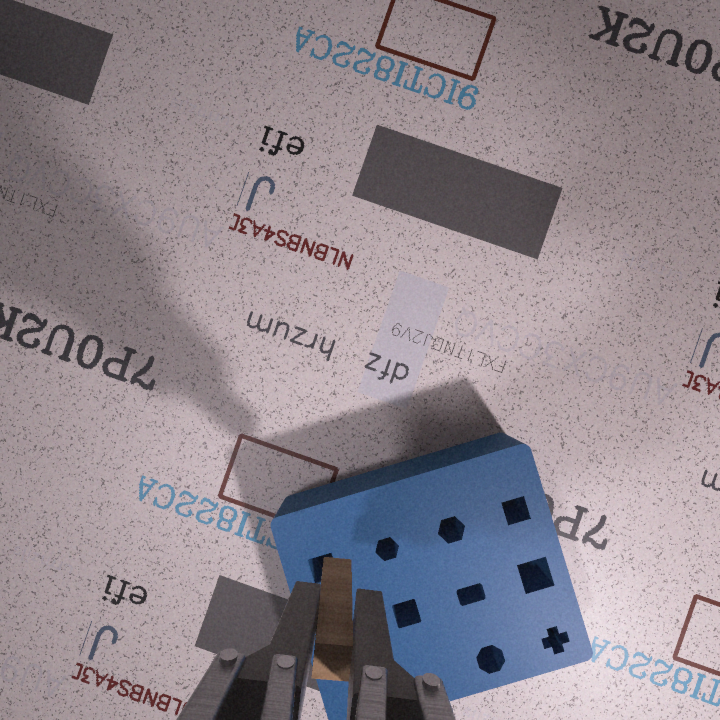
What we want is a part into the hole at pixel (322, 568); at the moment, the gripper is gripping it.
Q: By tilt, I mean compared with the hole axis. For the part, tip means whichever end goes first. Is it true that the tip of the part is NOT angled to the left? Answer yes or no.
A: no

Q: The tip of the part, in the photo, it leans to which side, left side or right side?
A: left

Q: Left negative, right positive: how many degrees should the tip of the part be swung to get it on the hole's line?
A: 3°

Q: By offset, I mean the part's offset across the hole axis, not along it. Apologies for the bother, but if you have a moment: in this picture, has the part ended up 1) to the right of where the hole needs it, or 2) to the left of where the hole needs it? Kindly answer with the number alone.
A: 1

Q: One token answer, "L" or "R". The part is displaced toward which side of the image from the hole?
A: R

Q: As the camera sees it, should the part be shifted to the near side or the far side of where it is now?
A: the far side

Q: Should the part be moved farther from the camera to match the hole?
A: Yes

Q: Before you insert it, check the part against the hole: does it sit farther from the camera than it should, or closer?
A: Closer

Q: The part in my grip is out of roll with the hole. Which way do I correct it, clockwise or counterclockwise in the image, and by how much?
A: Counterclockwise, by 23°.

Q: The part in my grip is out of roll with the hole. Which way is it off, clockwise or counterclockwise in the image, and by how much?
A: Clockwise, by 23°.

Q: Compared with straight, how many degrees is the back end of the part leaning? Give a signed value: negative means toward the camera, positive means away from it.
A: +4°
